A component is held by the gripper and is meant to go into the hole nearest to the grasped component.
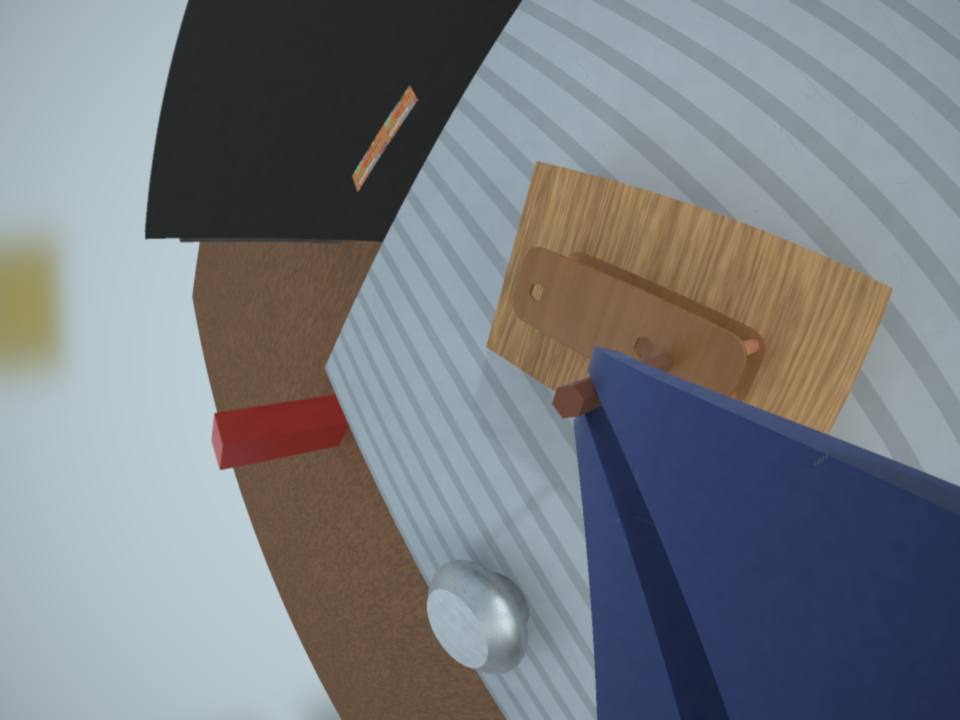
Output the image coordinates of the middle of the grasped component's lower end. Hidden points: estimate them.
(664,361)
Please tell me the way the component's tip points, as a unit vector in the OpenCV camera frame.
[0.60, -0.10, 0.79]
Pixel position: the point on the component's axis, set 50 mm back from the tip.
(613,383)
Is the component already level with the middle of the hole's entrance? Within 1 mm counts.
yes
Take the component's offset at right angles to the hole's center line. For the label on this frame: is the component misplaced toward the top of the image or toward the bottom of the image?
Bottom
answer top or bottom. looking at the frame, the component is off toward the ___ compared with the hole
bottom
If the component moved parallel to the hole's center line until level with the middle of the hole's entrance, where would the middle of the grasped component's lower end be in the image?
(665,361)
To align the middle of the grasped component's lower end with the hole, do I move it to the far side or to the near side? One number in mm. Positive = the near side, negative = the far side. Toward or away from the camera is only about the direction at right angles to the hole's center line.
-7.3
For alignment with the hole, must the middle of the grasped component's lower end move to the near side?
no
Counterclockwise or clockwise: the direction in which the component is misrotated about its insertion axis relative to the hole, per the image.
counterclockwise
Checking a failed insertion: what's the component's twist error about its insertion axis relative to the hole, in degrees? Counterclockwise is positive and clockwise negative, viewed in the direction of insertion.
5°
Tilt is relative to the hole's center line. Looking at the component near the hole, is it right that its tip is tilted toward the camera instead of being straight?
No
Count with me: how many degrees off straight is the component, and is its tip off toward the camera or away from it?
9 degrees, away from the camera.
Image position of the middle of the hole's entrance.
(643,347)
